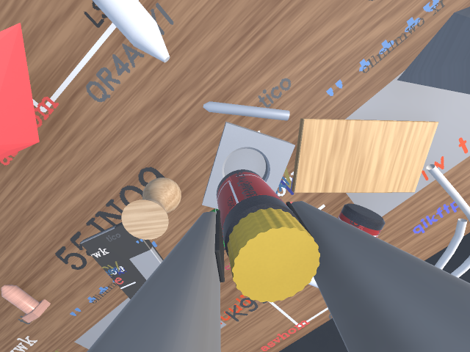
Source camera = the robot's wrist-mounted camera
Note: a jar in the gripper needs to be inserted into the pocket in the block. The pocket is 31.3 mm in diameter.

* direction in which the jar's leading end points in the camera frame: [-0.15, -0.30, 0.94]
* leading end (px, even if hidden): (241, 192)
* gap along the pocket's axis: 24.1 mm
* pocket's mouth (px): (246, 170)
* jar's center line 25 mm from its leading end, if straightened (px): (245, 213)
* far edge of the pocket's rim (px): (251, 190)
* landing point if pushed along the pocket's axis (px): (238, 178)
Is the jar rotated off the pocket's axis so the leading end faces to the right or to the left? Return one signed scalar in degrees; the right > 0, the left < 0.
-6
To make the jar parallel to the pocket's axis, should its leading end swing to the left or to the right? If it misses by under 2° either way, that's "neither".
right
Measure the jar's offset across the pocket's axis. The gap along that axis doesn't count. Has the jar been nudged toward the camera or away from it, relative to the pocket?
Away from it
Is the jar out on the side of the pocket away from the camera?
Yes
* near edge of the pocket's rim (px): (240, 150)
